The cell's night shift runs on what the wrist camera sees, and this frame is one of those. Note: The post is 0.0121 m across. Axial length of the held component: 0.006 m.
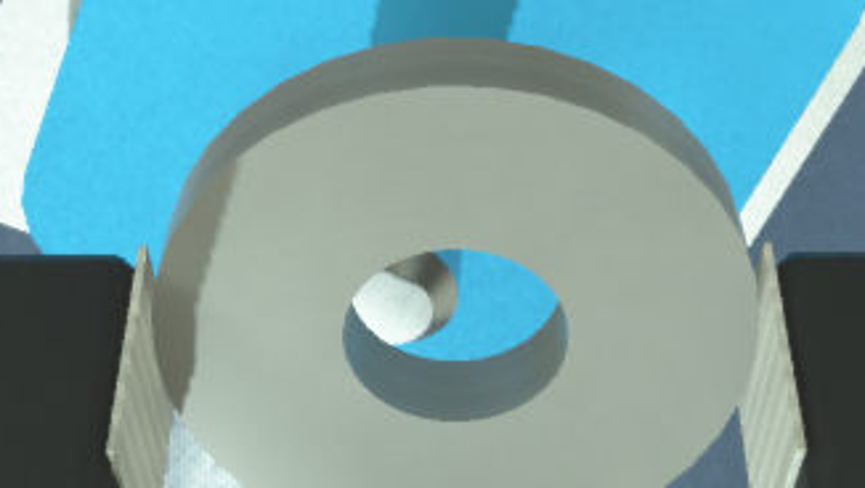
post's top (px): [385, 308]
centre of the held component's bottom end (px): [455, 279]
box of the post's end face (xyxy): [337, 271, 432, 344]
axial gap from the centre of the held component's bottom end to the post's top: 8 mm
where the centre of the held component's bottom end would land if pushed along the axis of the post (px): [462, 212]
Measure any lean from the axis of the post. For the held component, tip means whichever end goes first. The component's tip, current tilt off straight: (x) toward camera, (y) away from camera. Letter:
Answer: y
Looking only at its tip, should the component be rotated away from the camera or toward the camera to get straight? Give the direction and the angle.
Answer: Toward the camera, 2°
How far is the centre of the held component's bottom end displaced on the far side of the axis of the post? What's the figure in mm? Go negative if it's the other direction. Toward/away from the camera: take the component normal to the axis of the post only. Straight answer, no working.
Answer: -12
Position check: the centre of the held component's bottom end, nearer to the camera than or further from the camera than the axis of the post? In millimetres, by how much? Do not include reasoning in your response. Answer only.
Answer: nearer, 12 mm
